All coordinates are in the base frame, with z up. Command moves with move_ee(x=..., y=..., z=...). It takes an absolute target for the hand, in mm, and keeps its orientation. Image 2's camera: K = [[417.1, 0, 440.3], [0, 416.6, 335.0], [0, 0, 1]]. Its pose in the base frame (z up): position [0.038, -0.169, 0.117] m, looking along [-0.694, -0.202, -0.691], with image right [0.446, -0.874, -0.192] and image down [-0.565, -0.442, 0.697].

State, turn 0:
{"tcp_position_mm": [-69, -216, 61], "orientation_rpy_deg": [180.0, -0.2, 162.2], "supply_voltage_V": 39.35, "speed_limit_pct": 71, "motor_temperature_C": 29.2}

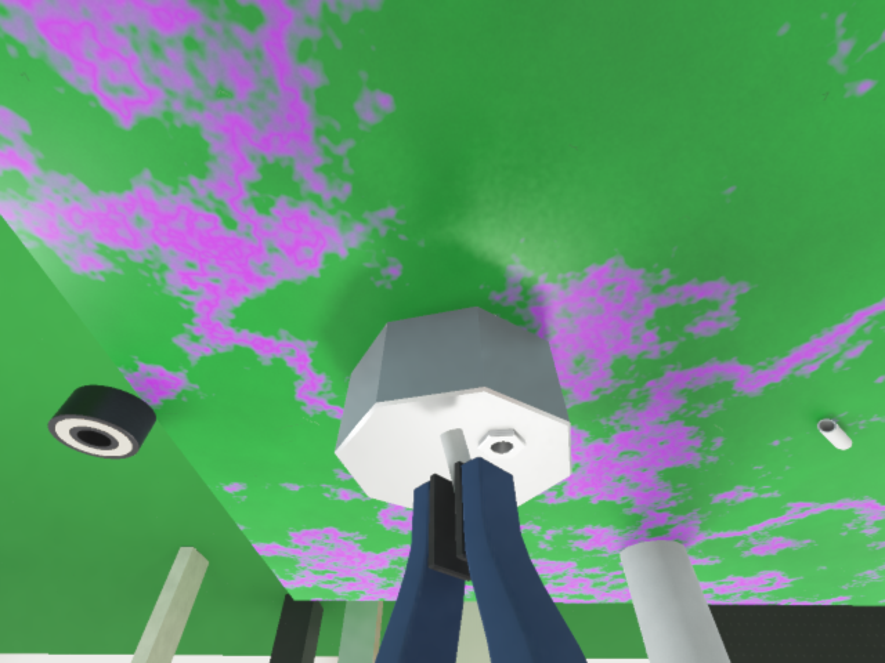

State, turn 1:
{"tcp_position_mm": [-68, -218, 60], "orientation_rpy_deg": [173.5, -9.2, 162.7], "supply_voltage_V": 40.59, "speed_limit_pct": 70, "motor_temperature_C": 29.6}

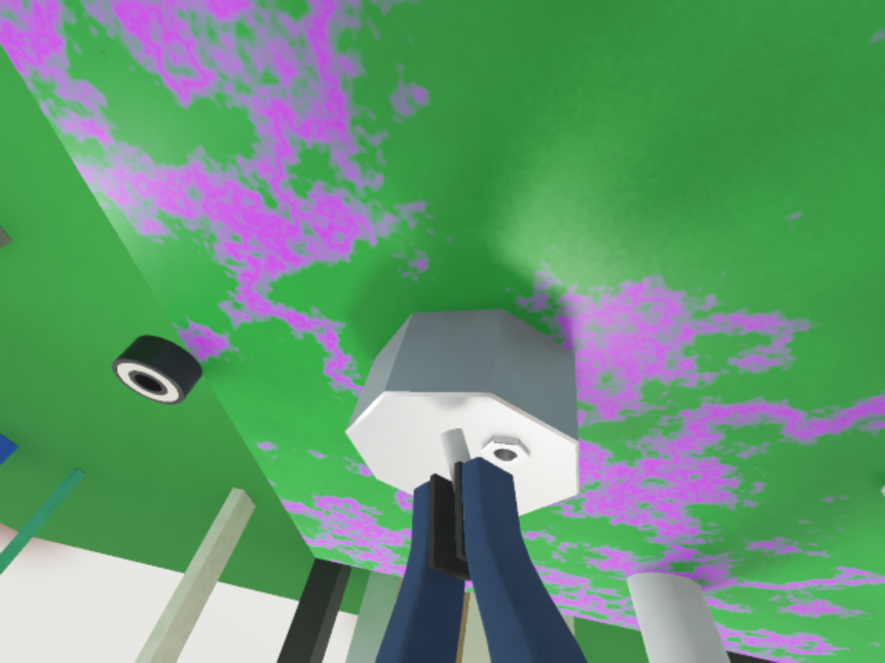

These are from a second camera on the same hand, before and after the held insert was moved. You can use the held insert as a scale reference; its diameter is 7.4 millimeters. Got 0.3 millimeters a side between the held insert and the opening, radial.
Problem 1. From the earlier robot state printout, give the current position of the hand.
[-68, -218, 60]

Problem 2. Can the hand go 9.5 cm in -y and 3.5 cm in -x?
move_ee(x=-103, y=-313, z=60)

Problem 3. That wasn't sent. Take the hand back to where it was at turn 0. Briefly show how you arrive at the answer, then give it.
Now at [-68, -218, 60]
Move by [-1, 2, 1]
x: -68 - 1 = -69
y: -218 + 2 = -216
z: 60 + 1 = 61
Final answer: move_ee(x=-69, y=-216, z=61)
